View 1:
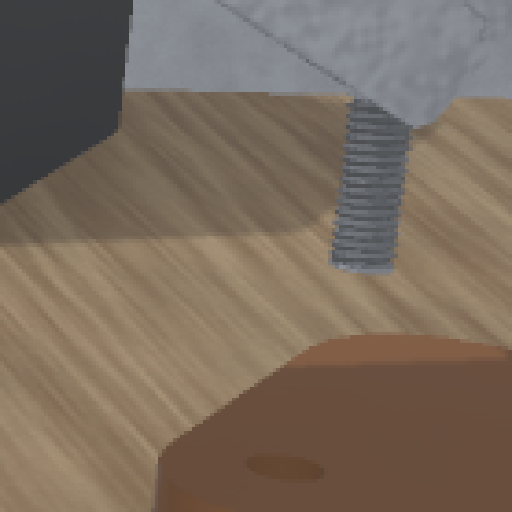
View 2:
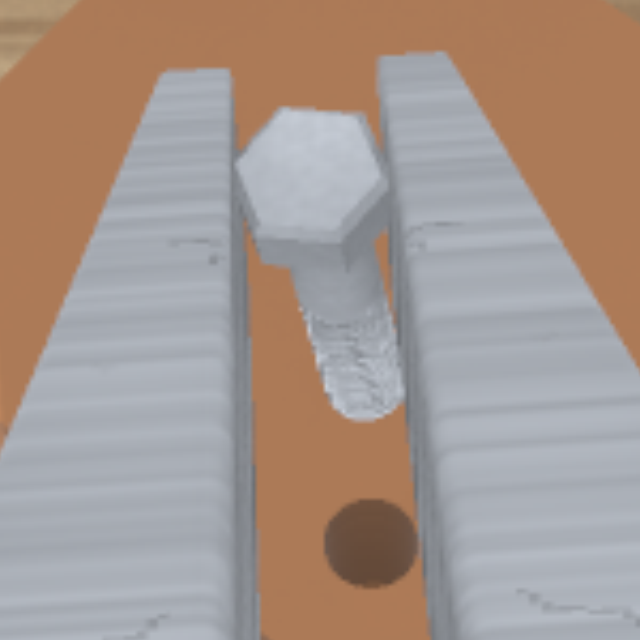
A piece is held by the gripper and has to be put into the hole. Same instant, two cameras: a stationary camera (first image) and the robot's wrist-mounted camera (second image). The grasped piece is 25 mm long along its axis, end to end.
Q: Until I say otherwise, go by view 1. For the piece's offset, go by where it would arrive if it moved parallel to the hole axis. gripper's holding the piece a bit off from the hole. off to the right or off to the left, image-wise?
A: to the right
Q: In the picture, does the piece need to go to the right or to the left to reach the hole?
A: It needs to go to the left.
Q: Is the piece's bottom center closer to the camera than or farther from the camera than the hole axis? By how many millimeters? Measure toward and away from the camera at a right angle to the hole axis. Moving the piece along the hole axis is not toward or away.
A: farther, 1.5 mm
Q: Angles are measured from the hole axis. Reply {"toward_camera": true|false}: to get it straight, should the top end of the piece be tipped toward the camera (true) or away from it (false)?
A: {"toward_camera": true}
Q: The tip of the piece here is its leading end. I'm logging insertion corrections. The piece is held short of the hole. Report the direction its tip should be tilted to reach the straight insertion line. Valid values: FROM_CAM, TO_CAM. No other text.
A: FROM_CAM
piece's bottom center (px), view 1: (360, 268)
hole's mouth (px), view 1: (284, 467)
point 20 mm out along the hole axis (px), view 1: (318, 212)
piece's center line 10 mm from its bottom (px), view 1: (377, 135)
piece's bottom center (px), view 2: (366, 384)
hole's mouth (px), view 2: (371, 543)
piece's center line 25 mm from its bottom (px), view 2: (309, 173)
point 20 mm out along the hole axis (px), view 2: (365, 416)
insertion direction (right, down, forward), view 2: [0.05, 0.52, 0.85]
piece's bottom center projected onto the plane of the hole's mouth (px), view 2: (370, 485)
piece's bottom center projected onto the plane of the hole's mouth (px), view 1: (334, 468)
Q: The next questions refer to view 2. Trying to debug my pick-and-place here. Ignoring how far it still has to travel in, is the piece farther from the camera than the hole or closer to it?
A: Farther
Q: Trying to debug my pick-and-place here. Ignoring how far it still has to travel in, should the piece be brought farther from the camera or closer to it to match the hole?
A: Closer
